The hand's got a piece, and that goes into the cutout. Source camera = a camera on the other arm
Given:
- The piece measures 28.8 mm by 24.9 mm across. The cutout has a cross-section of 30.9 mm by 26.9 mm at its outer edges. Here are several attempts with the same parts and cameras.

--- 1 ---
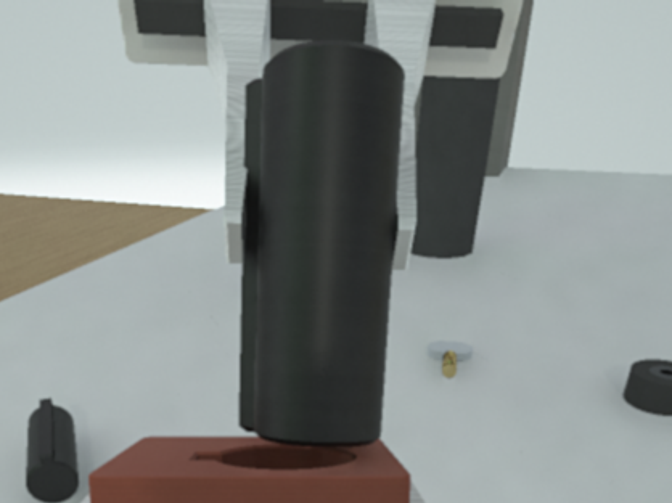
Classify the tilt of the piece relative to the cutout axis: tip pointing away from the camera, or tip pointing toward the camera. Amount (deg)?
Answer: Toward, 1°
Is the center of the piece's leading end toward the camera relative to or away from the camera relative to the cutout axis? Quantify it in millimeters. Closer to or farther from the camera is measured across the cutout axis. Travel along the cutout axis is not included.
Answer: Away, 1.1 mm
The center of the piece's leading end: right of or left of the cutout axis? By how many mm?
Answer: Right, 6.3 mm
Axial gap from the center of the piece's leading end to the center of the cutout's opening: 3.2 mm

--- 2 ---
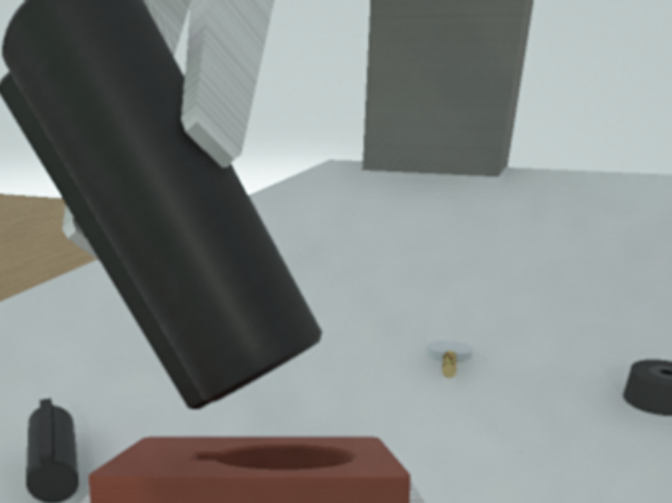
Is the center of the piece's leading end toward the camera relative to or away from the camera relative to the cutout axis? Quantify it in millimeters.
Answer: Toward, 4.5 mm
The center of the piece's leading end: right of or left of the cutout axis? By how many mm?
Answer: Left, 3.4 mm
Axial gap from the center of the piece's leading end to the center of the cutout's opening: 16.3 mm
